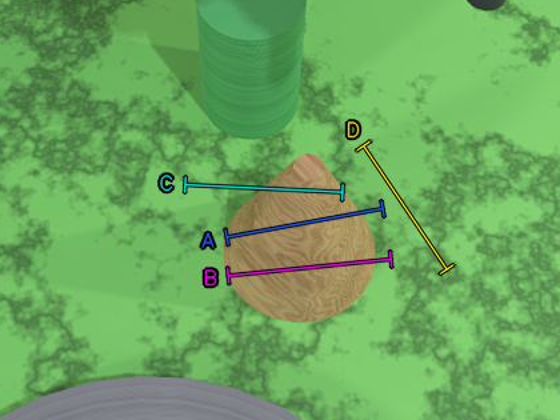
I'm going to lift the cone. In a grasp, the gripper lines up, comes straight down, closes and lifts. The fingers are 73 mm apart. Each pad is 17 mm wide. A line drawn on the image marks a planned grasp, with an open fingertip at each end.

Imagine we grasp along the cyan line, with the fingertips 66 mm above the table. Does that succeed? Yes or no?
Yes
